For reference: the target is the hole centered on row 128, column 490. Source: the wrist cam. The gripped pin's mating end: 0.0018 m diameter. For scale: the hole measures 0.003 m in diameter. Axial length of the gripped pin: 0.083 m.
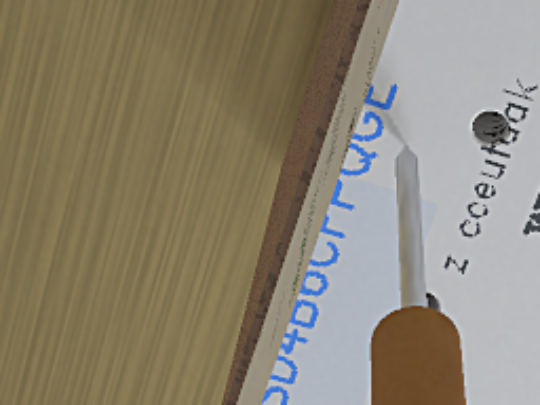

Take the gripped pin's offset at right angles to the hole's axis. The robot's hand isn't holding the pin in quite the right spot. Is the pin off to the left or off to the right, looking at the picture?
It's off to the left.
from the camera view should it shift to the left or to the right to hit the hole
to the right
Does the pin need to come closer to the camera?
Yes.
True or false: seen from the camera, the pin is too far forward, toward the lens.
False
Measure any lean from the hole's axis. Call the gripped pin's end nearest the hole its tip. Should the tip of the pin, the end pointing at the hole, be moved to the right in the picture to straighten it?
Yes
